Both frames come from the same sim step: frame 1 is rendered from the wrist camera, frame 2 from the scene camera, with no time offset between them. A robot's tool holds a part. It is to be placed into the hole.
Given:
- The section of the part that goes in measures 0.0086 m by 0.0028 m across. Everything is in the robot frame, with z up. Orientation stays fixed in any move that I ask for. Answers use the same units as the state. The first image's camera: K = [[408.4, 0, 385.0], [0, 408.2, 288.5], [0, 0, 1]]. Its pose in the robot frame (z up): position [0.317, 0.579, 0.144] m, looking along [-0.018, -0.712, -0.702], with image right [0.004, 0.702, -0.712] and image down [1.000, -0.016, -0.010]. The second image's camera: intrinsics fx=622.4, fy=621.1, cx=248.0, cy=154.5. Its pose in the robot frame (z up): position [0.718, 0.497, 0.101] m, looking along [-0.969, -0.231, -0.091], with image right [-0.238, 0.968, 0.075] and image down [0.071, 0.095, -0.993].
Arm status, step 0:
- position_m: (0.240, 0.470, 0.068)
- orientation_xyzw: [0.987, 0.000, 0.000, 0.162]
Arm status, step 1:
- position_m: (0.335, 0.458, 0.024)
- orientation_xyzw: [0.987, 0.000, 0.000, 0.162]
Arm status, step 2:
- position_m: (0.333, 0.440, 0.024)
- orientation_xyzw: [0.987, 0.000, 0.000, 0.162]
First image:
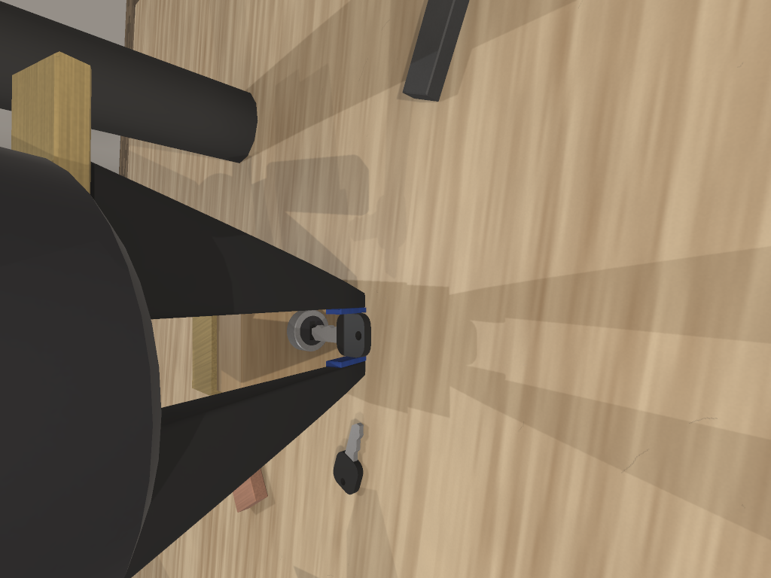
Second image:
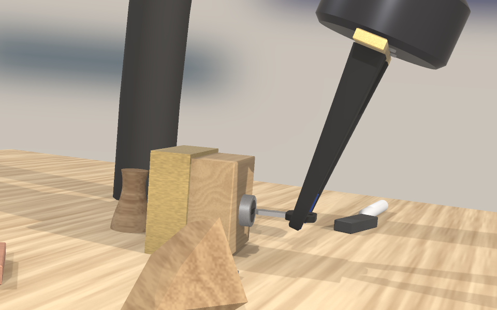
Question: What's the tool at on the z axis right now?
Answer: 0.024
